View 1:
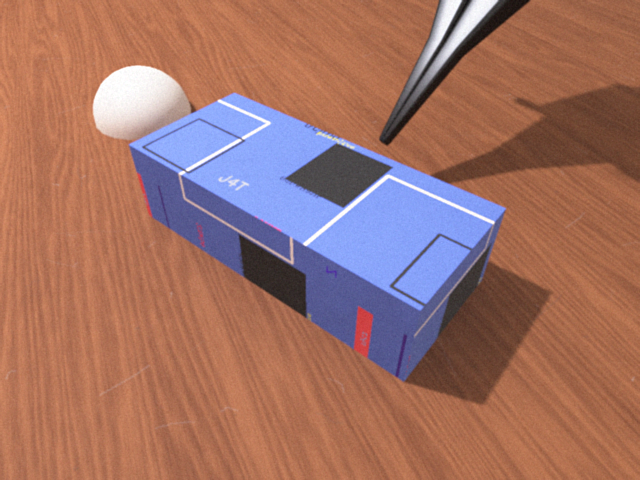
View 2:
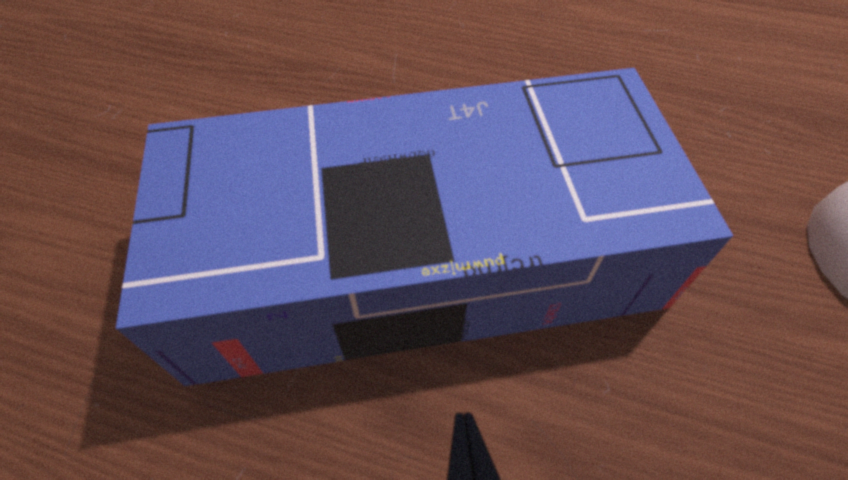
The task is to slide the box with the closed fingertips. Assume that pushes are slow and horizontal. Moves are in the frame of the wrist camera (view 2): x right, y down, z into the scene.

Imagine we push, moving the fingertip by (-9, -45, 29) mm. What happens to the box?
It slides along with almost no turn.

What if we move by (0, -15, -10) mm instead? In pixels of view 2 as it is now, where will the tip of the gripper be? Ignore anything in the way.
(466, 371)

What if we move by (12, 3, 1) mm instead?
(511, 433)

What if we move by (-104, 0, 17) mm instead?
(85, 400)

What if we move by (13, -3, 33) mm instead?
(495, 373)

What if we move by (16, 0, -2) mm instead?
(530, 423)

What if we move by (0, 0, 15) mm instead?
(459, 403)
